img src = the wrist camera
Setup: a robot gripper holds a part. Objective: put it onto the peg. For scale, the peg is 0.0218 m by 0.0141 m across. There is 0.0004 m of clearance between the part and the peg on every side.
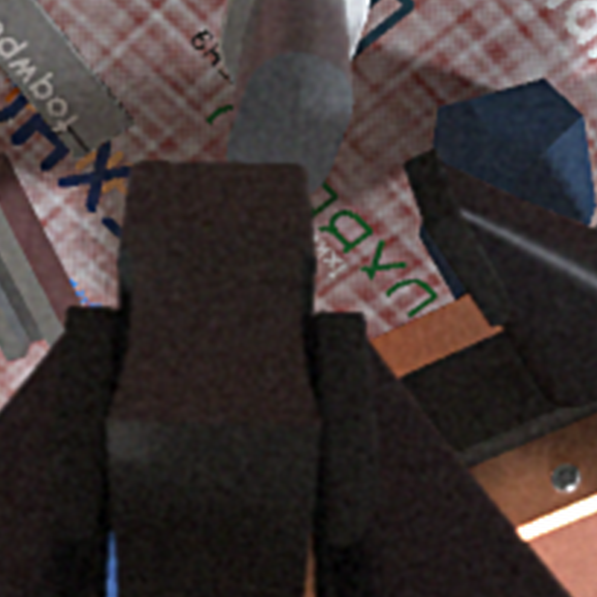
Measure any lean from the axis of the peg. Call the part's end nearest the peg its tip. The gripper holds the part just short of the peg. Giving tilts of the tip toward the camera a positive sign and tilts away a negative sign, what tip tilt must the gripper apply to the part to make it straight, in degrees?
-2°
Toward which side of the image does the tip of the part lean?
Left
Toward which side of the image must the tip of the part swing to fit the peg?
Right
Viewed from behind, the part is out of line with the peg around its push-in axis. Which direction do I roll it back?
Clockwise
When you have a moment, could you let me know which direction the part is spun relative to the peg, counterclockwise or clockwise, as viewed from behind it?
Counterclockwise
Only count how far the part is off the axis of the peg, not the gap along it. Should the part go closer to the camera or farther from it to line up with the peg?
Closer
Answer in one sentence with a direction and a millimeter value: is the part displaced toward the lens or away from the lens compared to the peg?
It is displaced 3.3 mm away from the lens.
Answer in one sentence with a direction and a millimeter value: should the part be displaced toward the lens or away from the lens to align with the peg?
It should be displaced 3.3 mm toward the lens.
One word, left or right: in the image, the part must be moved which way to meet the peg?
right
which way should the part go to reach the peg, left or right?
right
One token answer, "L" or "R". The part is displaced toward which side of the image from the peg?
L
